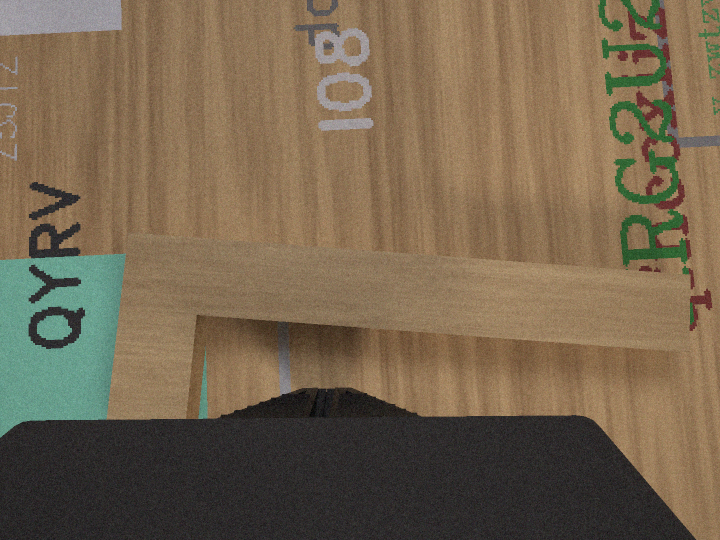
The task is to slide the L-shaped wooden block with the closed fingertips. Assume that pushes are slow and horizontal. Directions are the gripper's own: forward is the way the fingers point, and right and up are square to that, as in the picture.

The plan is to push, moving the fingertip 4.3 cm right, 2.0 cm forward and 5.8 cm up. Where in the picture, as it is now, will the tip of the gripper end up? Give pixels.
(467, 194)

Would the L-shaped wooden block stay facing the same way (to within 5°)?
No

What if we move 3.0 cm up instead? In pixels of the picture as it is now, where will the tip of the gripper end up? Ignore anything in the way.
(324, 302)

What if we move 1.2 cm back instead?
(324, 421)
